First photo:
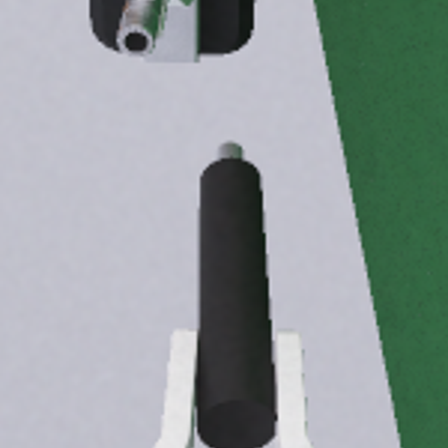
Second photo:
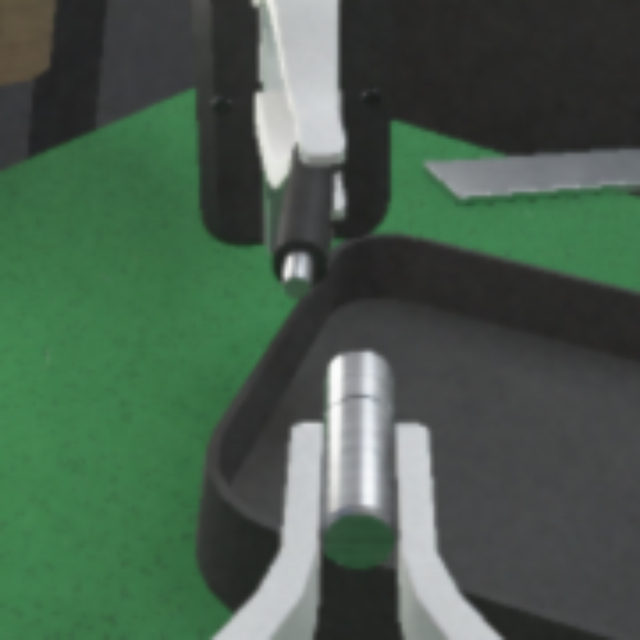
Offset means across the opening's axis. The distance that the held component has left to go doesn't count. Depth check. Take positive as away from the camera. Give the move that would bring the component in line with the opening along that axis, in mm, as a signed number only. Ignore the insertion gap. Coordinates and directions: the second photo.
-21

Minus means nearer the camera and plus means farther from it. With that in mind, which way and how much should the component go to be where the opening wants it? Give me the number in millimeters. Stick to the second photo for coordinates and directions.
-21 mm

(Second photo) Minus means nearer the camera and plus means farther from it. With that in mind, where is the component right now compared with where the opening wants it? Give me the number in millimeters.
+21 mm

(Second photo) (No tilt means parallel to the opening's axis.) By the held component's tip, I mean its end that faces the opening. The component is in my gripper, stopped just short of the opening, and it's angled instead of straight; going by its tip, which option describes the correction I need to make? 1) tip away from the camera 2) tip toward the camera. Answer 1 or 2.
1

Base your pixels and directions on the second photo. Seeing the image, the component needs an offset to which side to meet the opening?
The right

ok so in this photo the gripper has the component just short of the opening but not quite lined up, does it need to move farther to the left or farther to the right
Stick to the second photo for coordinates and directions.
farther to the right

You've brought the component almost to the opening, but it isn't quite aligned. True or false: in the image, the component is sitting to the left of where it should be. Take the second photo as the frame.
True
